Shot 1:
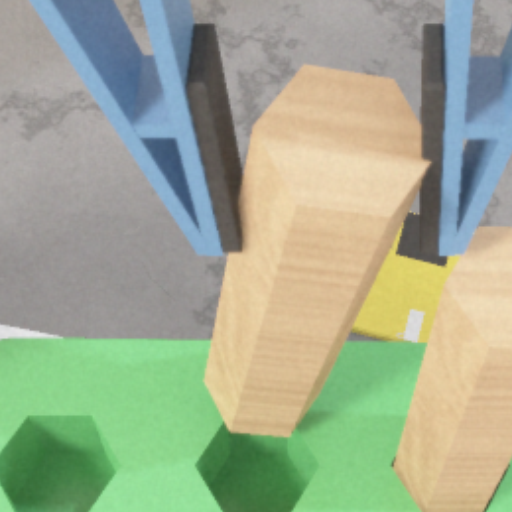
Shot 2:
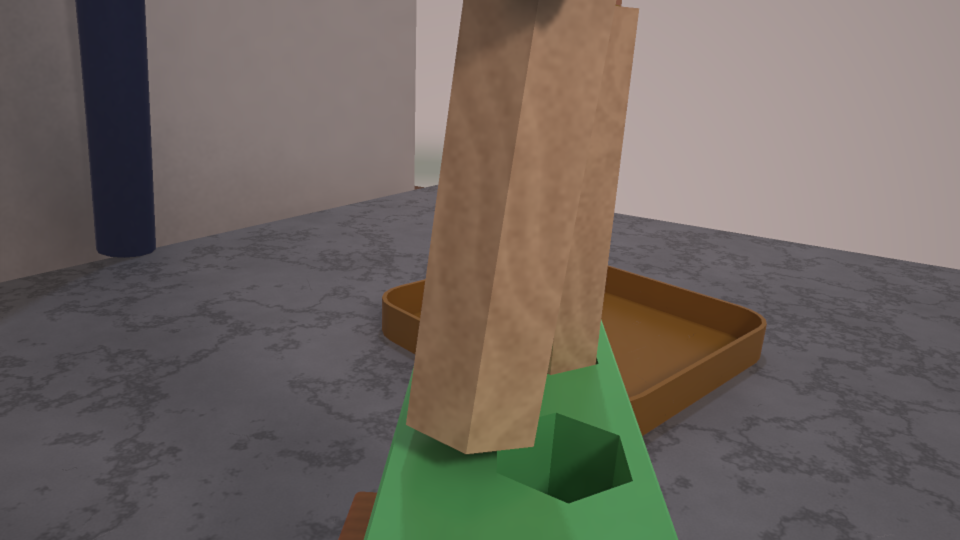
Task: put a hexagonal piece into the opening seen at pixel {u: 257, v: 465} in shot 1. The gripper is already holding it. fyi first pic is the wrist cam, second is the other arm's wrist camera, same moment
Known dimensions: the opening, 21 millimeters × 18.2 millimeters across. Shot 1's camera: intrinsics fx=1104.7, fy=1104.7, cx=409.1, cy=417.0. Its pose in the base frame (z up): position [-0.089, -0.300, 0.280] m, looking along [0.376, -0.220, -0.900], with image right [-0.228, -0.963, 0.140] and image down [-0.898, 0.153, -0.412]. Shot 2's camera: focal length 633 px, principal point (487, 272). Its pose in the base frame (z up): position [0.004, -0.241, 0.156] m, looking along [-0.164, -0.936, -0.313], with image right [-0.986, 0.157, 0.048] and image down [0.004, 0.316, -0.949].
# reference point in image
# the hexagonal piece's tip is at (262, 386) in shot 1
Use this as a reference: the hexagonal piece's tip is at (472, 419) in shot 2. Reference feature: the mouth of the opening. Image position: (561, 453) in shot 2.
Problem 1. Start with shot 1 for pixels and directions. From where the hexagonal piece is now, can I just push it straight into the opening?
No. Swing the hexagonal piece's rear end 6.8° left and 5.7° farther from the camera, pivoting on its leading end. Roll it 2.8° counterclockwise, as seen from its rear end. Shift the hexagonal piece 1.1 mm left and 12.7 mm closer to the camera. Then push it straight in.
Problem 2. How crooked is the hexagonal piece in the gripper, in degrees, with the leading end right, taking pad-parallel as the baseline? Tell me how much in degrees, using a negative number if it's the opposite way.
-13.3
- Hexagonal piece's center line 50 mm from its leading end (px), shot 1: (307, 254)
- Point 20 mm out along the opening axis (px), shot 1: (256, 417)
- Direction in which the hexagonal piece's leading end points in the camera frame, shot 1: [-0.24, 0.31, 0.92]
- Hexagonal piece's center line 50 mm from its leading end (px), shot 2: (532, 47)
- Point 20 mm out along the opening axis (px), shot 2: (575, 323)
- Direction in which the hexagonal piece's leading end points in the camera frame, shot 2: [-0.15, 0.96, 0.22]
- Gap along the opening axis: 4.1 mm
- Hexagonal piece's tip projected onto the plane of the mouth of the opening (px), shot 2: (471, 444)
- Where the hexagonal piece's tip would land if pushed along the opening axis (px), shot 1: (262, 397)
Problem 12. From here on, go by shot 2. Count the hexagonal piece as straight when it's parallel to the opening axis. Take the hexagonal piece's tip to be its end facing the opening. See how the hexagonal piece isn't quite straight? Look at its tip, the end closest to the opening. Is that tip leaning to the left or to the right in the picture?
Left
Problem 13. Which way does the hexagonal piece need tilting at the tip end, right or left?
Right
